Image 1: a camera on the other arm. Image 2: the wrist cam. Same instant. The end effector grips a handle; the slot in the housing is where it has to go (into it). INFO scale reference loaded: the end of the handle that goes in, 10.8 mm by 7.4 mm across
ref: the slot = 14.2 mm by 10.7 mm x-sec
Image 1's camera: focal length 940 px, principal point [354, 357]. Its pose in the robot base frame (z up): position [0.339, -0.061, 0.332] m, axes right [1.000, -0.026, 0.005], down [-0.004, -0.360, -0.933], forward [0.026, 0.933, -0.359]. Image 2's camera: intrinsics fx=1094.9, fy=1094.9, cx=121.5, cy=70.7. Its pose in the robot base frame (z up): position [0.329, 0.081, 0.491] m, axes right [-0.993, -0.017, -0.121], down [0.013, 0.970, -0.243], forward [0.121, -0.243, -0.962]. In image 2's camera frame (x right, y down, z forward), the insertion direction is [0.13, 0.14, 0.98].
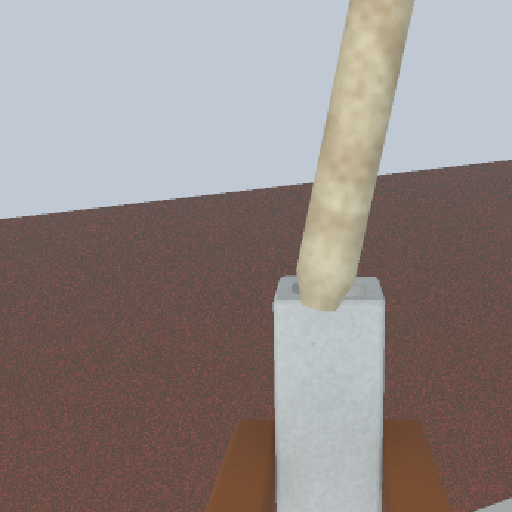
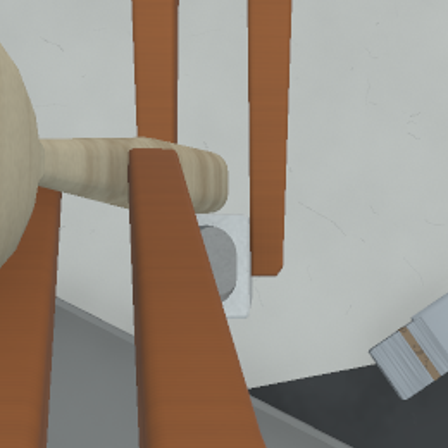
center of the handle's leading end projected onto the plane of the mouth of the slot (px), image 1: [319, 309]
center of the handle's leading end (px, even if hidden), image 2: [213, 183]
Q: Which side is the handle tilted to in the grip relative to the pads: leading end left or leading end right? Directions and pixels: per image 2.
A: right
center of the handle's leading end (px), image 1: [319, 304]
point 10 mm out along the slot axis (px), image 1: [329, 217]
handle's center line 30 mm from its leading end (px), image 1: [368, 63]
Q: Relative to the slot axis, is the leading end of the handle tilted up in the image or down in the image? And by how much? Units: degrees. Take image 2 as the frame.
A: up, 1 degree
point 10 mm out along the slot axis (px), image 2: [203, 267]
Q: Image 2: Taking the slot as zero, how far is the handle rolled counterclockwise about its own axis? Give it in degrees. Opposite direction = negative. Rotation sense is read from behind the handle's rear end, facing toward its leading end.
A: 0
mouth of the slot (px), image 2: [206, 265]
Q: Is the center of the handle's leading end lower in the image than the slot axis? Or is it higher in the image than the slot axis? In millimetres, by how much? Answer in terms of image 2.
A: higher, 14.6 mm
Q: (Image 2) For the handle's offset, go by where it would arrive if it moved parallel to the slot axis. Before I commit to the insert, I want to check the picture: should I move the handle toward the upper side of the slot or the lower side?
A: Move it toward the lower side in the picture.
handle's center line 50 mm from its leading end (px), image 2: [123, 172]
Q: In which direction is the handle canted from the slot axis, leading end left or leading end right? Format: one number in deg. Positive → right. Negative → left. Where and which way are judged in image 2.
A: 12
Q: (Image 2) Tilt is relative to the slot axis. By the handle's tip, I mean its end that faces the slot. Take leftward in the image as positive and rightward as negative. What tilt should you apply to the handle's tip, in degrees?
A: 12°
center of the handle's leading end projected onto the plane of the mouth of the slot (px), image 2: [213, 183]
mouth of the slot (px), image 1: [329, 287]
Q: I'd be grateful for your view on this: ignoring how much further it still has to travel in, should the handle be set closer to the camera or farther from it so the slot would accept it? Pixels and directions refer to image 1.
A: farther
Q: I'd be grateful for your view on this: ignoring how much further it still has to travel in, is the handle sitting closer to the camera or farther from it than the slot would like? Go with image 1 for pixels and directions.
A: closer
